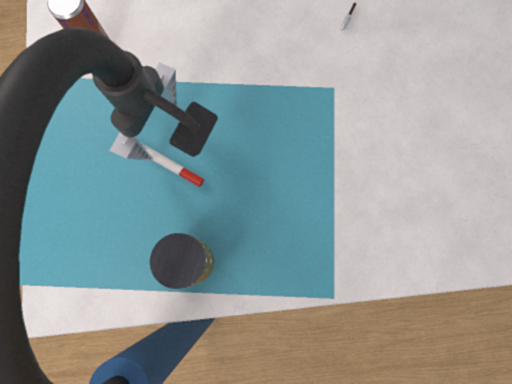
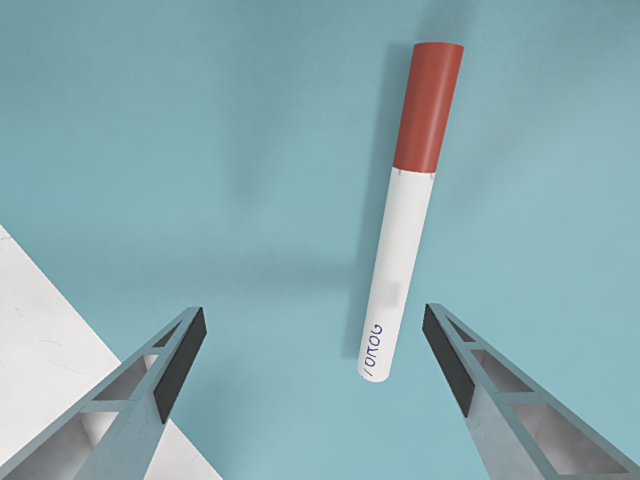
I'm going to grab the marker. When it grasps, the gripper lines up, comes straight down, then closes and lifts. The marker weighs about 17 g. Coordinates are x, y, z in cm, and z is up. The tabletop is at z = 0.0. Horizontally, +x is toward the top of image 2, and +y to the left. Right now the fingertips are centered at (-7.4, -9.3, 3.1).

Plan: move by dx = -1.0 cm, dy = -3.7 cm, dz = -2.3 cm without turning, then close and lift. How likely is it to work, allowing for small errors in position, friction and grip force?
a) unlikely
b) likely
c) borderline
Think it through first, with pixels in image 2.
Open fingertips: (305, 306) and (484, 303)
Their height above the table: 0.8 cm
Way in: clear.
The fingers overlap it by 0.8 cm from their tips.
Width at the pads: 1.5 cm
Once gripped, the pads press on it head-on.
Weight: about 17 g
Center of mass: (399, 240), 3.2 cm horizontally from the middle of where it's gripped
The pads can hold that.
Answer: b

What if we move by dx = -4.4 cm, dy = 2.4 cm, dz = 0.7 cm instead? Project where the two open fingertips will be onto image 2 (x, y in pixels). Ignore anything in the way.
(155, 421) and (357, 417)

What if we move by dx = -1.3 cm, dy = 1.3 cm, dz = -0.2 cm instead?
(177, 343) and (385, 340)
